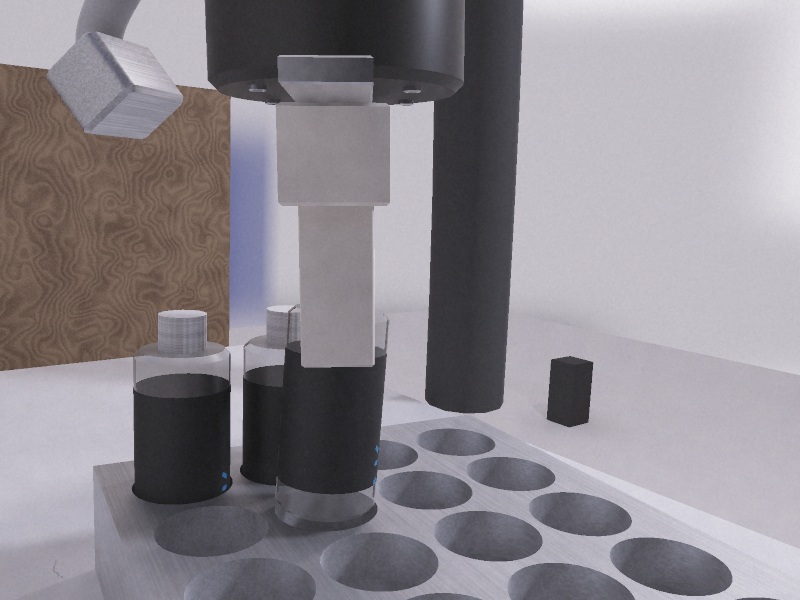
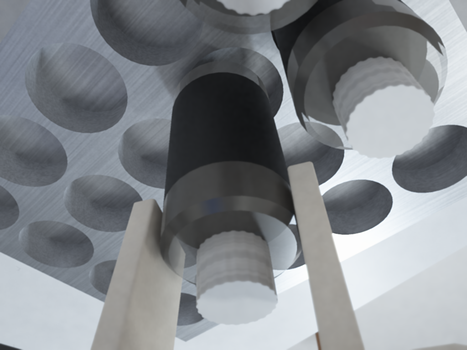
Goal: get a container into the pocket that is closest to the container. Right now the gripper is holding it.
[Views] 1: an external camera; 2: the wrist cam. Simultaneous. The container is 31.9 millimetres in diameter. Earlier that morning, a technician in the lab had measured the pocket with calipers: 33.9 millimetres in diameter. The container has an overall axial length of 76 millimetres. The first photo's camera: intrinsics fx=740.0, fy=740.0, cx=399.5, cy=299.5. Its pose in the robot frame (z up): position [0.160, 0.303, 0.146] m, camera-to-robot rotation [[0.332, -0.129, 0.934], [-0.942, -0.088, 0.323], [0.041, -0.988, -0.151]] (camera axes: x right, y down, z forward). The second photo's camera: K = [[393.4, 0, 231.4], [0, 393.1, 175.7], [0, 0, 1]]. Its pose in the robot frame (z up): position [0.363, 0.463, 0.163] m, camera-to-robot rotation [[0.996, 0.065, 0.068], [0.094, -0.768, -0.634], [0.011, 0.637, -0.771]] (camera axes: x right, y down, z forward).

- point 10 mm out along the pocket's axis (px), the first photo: (327, 479)
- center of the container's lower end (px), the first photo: (324, 504)
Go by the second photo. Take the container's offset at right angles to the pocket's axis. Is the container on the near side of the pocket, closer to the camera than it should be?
No
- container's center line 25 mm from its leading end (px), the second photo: (224, 147)
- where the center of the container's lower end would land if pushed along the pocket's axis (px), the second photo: (220, 97)
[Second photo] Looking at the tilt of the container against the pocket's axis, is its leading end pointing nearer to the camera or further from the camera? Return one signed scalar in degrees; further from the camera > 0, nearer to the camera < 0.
-1.7
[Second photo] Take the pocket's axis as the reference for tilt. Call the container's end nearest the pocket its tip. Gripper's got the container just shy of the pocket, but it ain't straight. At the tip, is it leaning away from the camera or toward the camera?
Toward
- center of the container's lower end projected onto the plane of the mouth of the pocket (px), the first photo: (324, 514)
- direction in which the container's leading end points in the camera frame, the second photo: [-0.06, -0.66, 0.75]
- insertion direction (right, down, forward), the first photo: [-0.04, 0.99, 0.15]
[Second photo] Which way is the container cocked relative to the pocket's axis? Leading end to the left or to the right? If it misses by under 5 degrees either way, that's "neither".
neither
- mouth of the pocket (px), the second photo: (234, 95)
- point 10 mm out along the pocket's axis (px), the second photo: (234, 109)
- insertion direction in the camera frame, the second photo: [-0.01, -0.64, 0.77]
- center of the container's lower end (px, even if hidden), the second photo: (220, 102)
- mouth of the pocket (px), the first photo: (326, 507)
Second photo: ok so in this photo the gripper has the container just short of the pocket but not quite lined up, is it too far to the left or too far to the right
too far to the left
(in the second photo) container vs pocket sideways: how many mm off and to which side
5 mm, left
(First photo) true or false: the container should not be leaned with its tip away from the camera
false
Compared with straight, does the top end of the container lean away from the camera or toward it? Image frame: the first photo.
away
